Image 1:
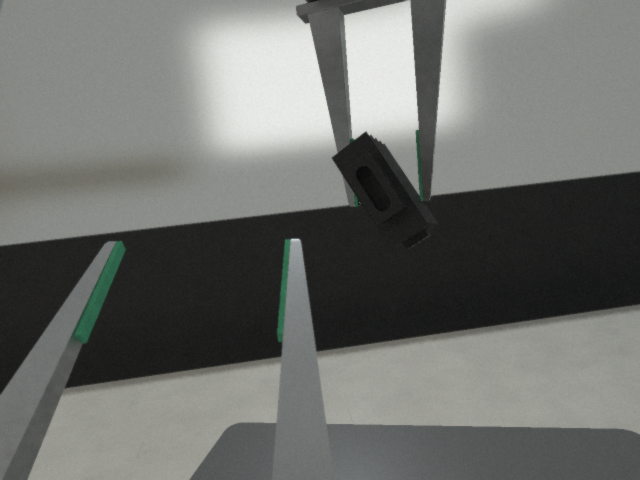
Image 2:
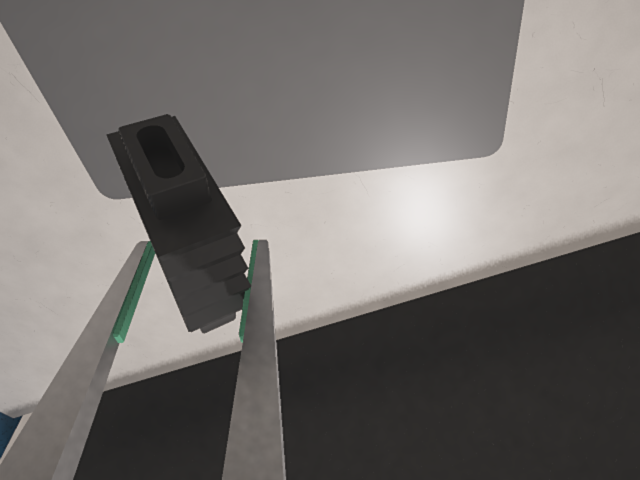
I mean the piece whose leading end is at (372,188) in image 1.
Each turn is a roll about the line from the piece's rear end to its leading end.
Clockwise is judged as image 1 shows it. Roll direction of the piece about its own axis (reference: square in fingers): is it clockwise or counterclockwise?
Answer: counterclockwise
